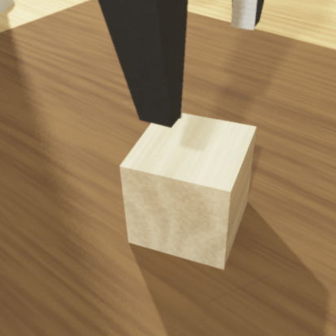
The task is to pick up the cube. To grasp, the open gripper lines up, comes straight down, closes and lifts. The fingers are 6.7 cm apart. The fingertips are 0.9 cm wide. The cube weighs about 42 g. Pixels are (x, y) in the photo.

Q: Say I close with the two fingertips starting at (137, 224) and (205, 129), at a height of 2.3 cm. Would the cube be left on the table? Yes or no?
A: No
